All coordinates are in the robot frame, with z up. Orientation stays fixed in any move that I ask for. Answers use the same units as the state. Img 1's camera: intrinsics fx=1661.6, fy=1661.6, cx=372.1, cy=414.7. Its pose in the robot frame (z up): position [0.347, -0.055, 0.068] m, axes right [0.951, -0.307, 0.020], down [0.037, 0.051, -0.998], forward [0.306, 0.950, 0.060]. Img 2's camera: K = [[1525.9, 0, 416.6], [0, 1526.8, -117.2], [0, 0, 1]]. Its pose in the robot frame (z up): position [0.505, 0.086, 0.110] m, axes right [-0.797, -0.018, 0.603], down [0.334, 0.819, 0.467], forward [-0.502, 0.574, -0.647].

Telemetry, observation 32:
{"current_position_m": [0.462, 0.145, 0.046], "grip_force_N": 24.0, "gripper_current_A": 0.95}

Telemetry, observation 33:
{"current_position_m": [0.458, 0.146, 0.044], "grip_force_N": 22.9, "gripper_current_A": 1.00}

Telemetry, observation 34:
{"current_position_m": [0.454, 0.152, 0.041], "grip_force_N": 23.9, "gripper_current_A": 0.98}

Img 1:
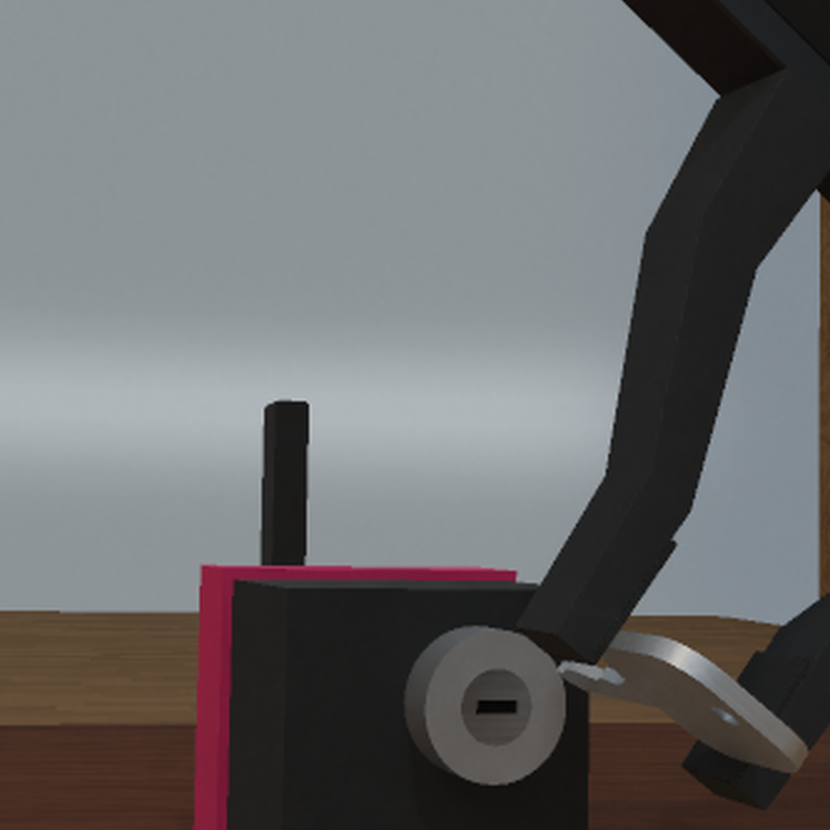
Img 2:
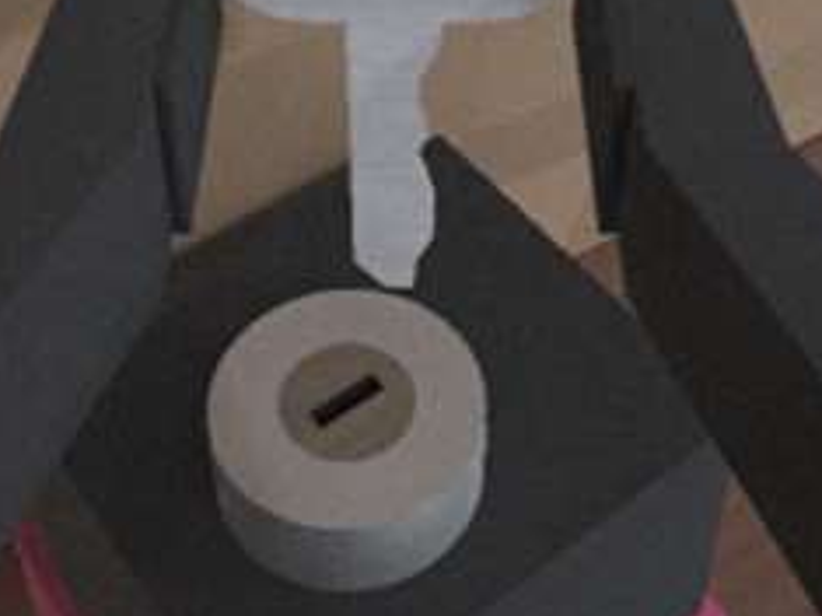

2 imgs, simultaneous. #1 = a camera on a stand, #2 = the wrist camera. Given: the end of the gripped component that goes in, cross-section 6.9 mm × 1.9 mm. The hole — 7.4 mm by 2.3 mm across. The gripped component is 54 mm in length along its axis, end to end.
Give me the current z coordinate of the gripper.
0.041 m
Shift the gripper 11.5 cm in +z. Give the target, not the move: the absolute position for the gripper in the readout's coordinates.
[0.454, 0.152, 0.156]
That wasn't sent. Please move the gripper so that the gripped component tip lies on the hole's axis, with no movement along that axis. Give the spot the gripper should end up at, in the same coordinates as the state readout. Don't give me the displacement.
[0.454, 0.152, 0.032]
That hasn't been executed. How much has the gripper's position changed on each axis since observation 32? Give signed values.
[-0.008, 0.007, -0.005]
